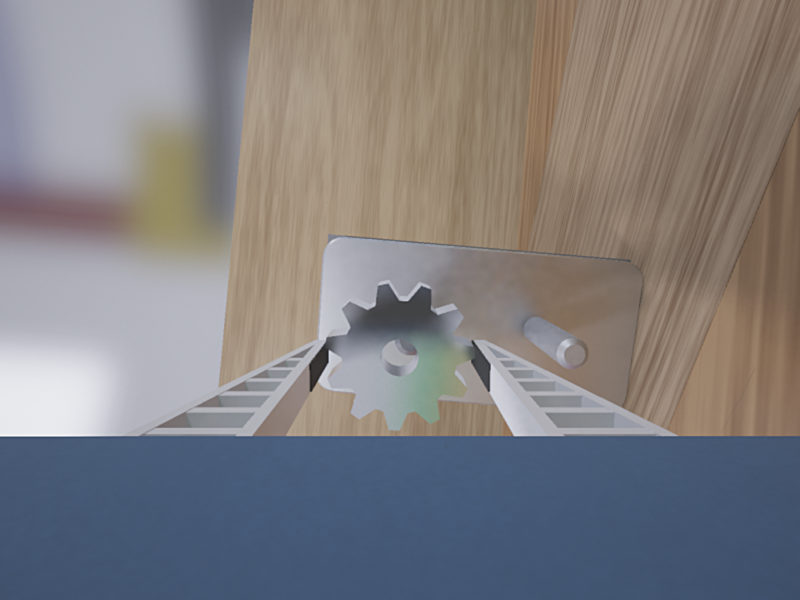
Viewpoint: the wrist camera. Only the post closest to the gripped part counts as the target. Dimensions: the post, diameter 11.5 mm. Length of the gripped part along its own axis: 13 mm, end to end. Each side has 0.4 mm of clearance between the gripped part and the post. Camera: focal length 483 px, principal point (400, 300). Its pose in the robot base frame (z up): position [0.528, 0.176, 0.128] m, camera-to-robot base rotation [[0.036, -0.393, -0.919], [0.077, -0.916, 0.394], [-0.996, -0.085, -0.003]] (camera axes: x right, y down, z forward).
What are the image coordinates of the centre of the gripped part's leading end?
(399, 348)
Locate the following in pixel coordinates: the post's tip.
(410, 341)
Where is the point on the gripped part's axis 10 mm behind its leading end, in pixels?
(399, 355)
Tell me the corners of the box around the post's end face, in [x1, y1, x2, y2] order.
[400, 330, 421, 351]
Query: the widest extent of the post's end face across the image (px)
21
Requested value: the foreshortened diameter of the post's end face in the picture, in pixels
21
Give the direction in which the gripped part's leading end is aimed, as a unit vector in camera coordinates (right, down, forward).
[0.00, -0.12, 0.99]
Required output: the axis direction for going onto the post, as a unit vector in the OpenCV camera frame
[0.01, -0.12, 0.99]
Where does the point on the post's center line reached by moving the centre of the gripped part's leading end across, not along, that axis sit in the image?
(410, 342)
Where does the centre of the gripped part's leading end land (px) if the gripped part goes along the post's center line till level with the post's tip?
(399, 347)
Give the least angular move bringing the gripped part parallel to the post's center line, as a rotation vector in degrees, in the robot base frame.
[0, 0, 0]
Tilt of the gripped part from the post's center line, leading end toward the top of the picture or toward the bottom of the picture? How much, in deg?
0 deg
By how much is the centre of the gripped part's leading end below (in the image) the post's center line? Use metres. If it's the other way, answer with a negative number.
0.0025
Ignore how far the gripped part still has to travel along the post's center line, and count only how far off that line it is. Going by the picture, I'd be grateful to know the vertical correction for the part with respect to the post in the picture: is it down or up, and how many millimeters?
Up, 2.5 mm
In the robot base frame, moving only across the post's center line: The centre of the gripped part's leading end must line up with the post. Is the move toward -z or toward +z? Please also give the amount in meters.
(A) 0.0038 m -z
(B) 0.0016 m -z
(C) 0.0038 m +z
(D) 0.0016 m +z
A
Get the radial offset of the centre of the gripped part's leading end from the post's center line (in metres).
0.0047
